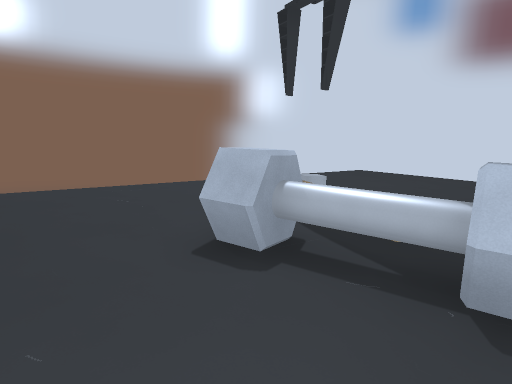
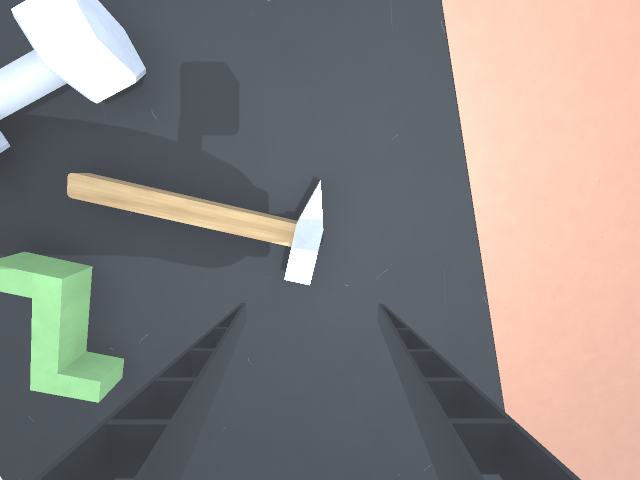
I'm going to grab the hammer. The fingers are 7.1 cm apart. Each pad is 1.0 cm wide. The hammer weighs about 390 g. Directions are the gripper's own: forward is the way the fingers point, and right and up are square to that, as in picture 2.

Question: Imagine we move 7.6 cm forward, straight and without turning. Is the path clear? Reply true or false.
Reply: true

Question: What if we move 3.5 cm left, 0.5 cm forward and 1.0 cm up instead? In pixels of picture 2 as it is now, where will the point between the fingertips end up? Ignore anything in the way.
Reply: (248, 290)

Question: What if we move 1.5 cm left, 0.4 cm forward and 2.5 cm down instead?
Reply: (285, 348)

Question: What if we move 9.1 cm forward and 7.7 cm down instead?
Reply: (312, 341)

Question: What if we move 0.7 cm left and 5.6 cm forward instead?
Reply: (304, 275)

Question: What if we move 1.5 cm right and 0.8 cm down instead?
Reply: (339, 325)

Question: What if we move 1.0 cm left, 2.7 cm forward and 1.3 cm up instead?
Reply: (296, 272)

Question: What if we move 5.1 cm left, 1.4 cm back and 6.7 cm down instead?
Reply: (217, 435)

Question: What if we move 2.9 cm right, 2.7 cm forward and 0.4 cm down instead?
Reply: (357, 297)
